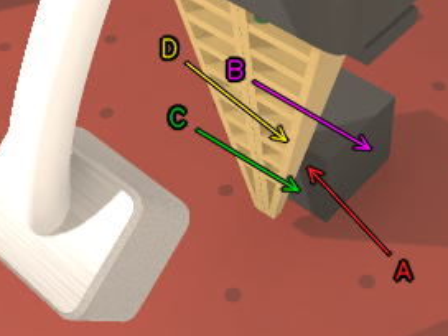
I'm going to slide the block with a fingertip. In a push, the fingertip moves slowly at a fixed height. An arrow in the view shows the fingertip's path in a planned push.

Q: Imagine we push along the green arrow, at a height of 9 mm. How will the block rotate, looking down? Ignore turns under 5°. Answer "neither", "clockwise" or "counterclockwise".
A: counterclockwise
